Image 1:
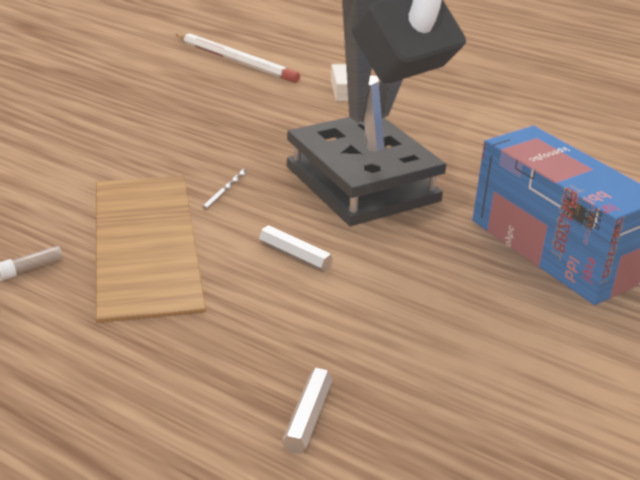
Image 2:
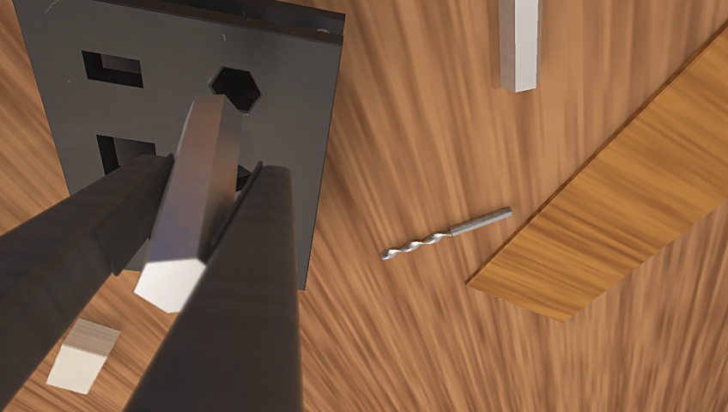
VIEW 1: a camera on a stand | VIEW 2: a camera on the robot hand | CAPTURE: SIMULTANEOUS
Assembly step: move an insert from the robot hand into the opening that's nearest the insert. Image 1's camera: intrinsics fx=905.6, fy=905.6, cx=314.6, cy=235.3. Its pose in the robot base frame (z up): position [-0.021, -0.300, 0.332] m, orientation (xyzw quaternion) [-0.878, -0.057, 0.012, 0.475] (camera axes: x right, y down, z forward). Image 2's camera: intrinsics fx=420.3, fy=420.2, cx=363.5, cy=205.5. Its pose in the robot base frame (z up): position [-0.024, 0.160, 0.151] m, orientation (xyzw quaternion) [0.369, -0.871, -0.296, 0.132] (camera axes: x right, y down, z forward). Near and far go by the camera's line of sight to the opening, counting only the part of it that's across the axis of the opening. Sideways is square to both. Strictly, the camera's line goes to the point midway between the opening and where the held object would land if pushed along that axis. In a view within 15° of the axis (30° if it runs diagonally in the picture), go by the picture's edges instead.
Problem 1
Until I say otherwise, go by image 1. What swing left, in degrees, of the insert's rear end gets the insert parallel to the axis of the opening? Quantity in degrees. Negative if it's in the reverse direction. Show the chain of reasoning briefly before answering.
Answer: Leading end at [375, 147]
30 mm back along its center line: [371, 105]
If it were straight, that would be at [378, 103]
The difference has a component of 7.1 px left
At about 1.63 px/mm, that's 7.1 / 1.63 = 4.4 mm
Its rear end leans asin(4.4 / 30) = 8° that way, so its leading end points right
Answer: -8
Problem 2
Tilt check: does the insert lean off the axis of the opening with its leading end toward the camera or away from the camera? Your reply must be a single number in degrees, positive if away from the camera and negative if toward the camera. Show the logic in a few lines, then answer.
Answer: Leading end at [375, 147]
30 mm back along its center line: [371, 105]
If it were straight, that would be at [378, 103]
The difference has a component of 1.7 px toward the camera
At about 0.69 px/mm, that's 1.7 / 0.69 = 2.5 mm
Its rear end leans asin(2.5 / 30) = 5° that way, so its leading end points away from the camera
Answer: +5
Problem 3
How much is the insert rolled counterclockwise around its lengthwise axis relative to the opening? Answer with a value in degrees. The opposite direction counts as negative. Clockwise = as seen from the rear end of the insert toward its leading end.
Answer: +8
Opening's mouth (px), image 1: [372, 168]
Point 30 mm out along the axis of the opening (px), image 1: [375, 125]
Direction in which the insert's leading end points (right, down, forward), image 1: [0.12, 0.79, 0.60]
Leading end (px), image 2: [214, 116]
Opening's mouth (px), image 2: [235, 90]
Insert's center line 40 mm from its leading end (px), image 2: [189, 248]
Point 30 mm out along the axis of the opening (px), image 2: [199, 153]
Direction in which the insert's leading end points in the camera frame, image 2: [-0.17, -0.64, 0.75]
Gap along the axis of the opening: 15.0 mm
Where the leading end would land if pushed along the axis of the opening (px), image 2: [231, 89]
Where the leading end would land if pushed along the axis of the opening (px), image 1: [373, 167]
